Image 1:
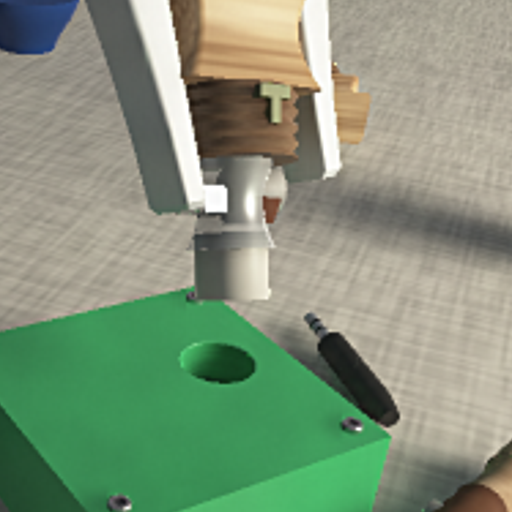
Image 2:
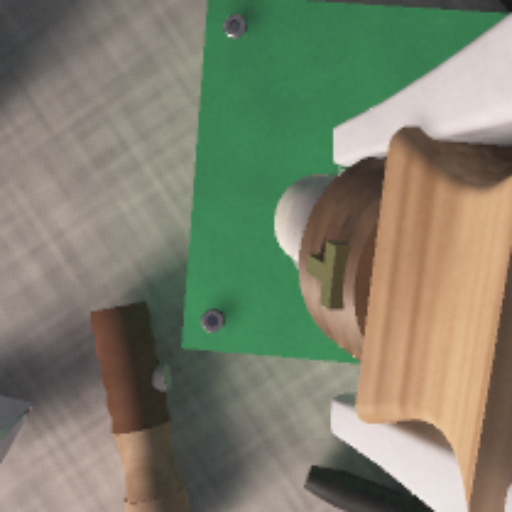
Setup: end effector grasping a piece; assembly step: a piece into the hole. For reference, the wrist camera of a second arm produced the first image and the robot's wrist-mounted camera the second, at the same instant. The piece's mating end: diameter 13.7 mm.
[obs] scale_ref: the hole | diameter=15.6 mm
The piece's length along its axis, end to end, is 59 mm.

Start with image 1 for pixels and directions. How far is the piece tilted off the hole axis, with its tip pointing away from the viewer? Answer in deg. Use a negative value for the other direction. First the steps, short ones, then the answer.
If it were straight, the piece would be seen about 61° from end-on
It's seen about 90° from end-on
Its back end leans 90 - 61 = 29° away from the viewer, so its tip points toward the viewer
Answer: -29
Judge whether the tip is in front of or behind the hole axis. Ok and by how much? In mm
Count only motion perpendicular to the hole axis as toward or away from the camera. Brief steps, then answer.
Tip at (232,300), hole at (218,361)
Gap along the axis ≈ 22.9 mm
Pushed straight in, it lands at (217,400)
Its miss has a component of 38.3 px toward the viewer
Scale that way ≈ 2.69 px/mm
Offset = 38.3 / 2.69 = 14.2 mm
Answer: 14.2 mm in front
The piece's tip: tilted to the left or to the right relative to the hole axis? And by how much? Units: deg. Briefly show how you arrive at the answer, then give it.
Tip at (232,300)
50 mm back along its center line: (226,24)
If it were straight, that would be at (272,26)
The difference has a component of 48.5 px to the left
At about 5.91 px/mm, that's 48.5 / 5.91 = 8.2 mm
Its back end leans asin(8.2 / 50) = 9° that way, so its tip points to the right
Answer: 9° right
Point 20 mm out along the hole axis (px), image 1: (230,278)
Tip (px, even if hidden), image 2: (316,219)
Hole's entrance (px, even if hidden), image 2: (388,277)
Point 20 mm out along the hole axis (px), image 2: (389,281)
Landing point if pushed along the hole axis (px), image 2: (327,225)
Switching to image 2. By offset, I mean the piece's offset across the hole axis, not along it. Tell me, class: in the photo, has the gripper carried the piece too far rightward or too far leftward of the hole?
It has carried it too far leftward.
